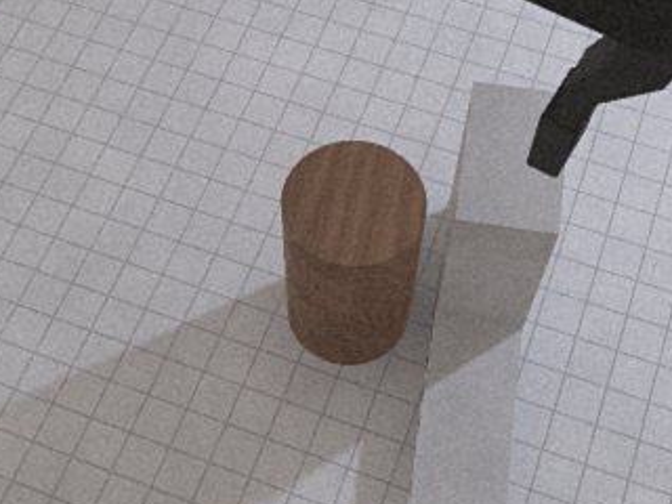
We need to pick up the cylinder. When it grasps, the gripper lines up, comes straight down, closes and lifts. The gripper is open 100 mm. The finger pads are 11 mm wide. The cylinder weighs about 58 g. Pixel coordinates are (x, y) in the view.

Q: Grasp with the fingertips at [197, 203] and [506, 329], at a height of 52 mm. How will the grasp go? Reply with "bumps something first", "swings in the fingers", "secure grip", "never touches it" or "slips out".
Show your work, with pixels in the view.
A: Way in: clear.
The fingers overlap it by 20 mm from their tips.
Width at the pads: 40 mm
Once gripped, the pads press on it about 10° from head-on.
Weight: about 58 g
Center of mass: [350, 259], 10 mm horizontally from the middle of where it's gripped
The pads can hold that.
Answer: secure grip
